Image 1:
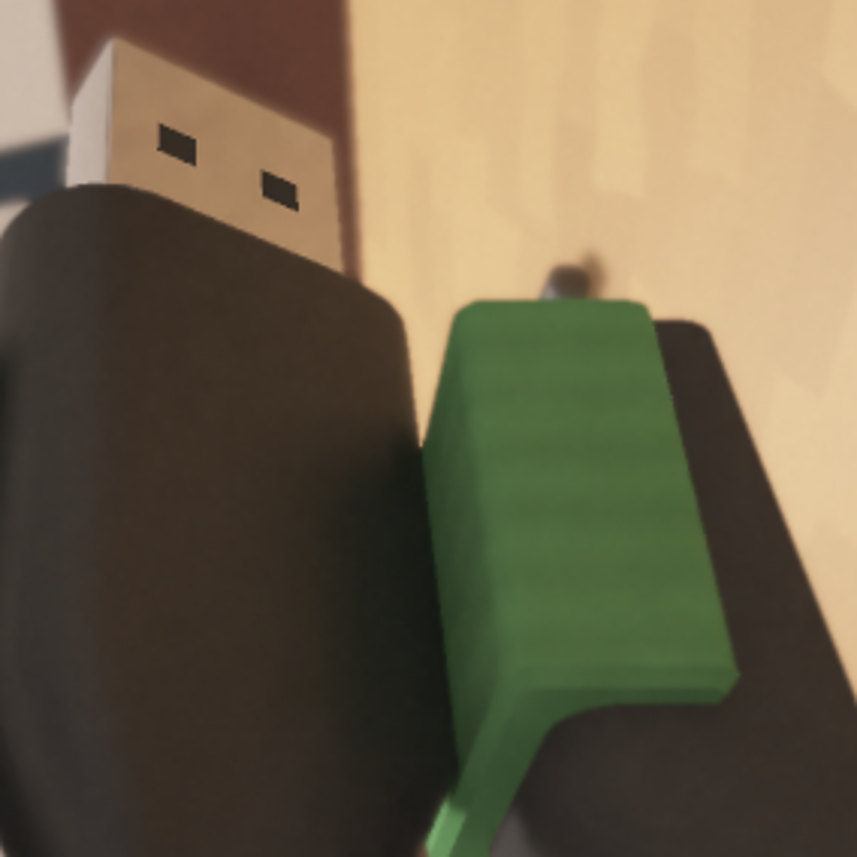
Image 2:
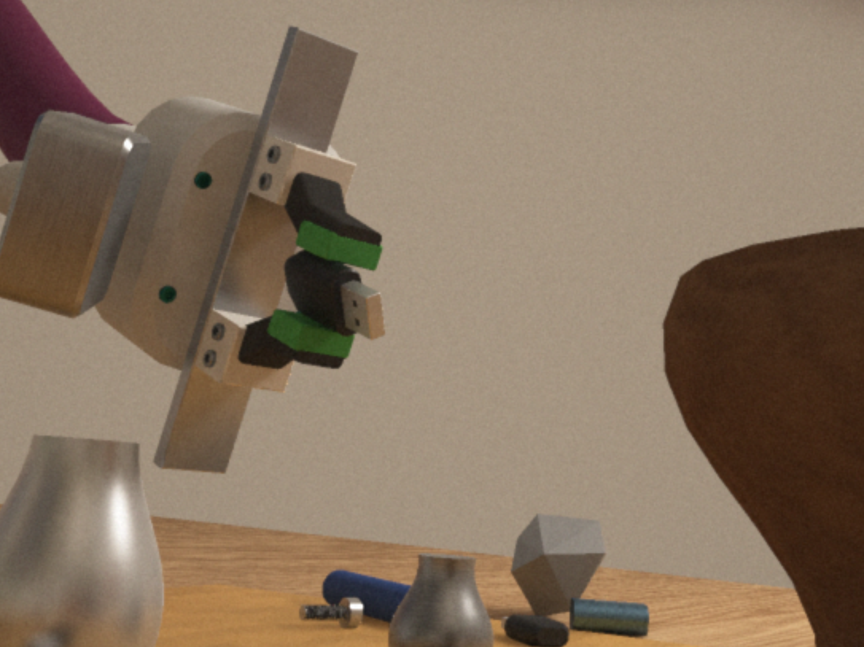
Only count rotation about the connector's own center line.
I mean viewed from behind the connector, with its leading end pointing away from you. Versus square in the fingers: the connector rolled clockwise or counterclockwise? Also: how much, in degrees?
clockwise, 29.4°
